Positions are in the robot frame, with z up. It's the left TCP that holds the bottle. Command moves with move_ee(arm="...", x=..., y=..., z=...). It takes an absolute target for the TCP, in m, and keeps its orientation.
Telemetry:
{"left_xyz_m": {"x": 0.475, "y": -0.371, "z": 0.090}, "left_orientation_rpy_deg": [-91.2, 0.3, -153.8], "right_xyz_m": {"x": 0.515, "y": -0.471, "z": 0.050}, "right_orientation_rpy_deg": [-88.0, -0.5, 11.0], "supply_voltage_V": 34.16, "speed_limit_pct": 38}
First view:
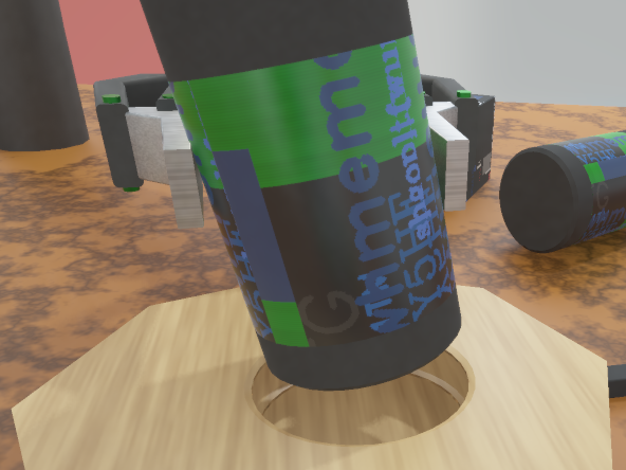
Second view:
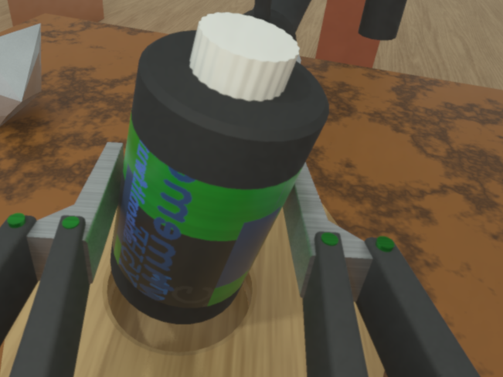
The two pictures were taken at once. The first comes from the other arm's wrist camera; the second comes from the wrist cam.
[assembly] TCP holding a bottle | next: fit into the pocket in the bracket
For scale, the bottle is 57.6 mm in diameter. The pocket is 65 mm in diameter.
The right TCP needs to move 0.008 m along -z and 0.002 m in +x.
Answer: move_ee(arm="right", x=0.517, y=-0.471, z=0.042)
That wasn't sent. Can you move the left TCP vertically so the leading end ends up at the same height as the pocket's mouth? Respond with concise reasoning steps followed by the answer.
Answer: Now at {"x": 0.475, "y": -0.371, "z": 0.090}
Move by {"x": 0.000, "y": 0.000, "z": -0.012}
x: 0.475 + 0.000 = 0.475
y: -0.371 + 0.000 = -0.371
z: 0.090 - 0.012 = 0.078
=> move_ee(arm="left", x=0.475, y=-0.371, z=0.078)
